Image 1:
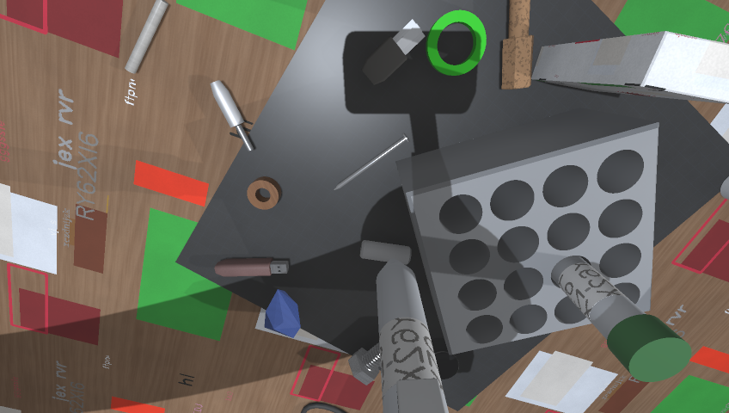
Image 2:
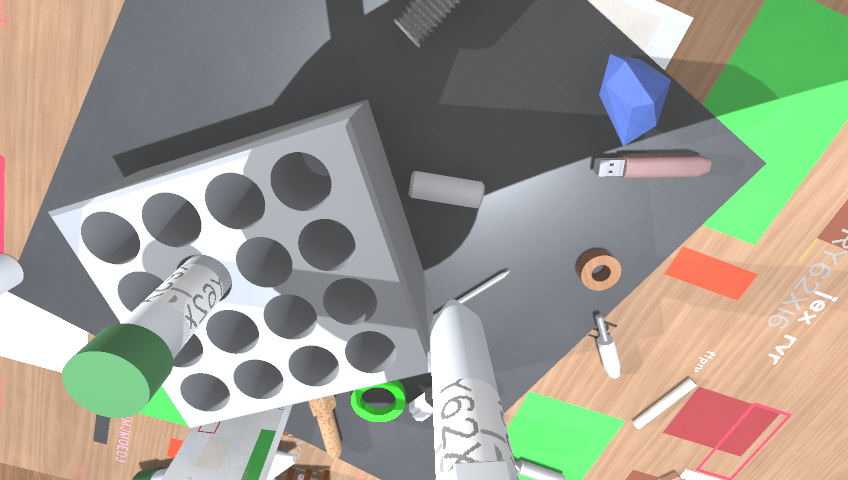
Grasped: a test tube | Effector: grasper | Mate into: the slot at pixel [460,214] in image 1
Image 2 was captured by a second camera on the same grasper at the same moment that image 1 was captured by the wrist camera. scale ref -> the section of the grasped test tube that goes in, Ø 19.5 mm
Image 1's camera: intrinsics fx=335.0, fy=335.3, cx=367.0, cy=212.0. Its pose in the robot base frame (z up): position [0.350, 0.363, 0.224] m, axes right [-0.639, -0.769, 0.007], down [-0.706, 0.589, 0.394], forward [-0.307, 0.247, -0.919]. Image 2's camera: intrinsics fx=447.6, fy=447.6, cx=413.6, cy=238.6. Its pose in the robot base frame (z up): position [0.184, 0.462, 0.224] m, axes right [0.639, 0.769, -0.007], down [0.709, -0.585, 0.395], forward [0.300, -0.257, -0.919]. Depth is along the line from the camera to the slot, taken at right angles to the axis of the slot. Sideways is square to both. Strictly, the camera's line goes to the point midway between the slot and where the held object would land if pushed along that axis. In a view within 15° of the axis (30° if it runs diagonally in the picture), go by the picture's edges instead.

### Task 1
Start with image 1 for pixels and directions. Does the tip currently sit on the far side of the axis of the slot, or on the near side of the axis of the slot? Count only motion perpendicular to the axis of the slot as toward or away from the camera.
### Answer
far side
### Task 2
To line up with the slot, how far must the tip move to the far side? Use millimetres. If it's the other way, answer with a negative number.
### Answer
-12.1
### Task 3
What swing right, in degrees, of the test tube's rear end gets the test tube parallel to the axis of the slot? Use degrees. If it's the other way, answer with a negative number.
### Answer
0
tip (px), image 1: (393, 262)
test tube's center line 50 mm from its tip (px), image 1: (402, 327)
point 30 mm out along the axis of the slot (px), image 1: (478, 242)
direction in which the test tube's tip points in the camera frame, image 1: [-0.01, -0.39, 0.92]
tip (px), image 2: (452, 304)
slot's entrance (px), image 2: (370, 352)
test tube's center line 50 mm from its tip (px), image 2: (464, 392)
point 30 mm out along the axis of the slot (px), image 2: (363, 403)
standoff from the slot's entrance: 3.2 mm
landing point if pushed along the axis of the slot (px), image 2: (452, 300)
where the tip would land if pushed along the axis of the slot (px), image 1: (392, 258)
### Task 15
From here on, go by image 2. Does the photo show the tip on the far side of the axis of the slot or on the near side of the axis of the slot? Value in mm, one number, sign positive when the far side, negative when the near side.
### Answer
-27.2
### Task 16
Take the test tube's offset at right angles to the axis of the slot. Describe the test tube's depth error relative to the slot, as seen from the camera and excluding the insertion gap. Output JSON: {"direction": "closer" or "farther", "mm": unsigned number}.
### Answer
{"direction": "closer", "mm": 27.2}
